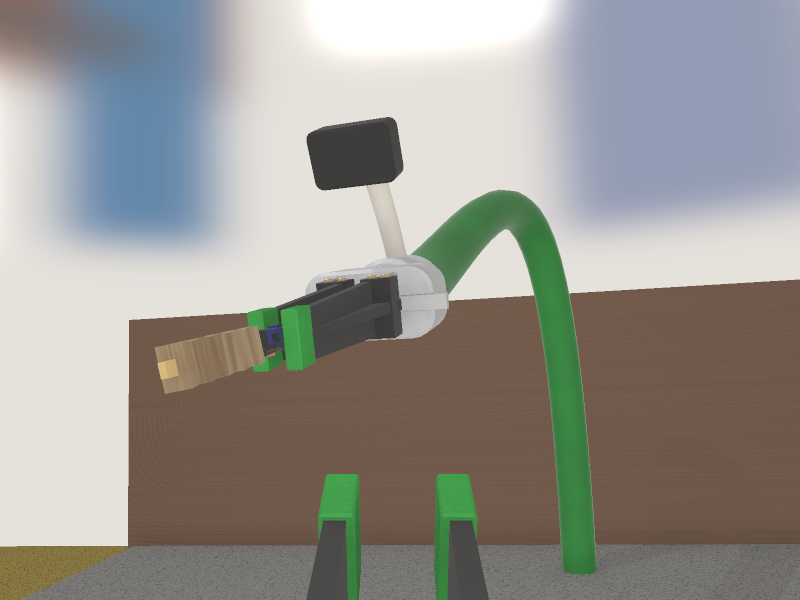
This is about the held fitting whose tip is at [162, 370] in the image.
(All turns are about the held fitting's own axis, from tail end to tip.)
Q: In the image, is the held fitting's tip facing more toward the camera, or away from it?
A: toward

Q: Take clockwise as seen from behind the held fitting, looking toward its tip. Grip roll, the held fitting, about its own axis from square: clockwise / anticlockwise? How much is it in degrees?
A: clockwise, 8°
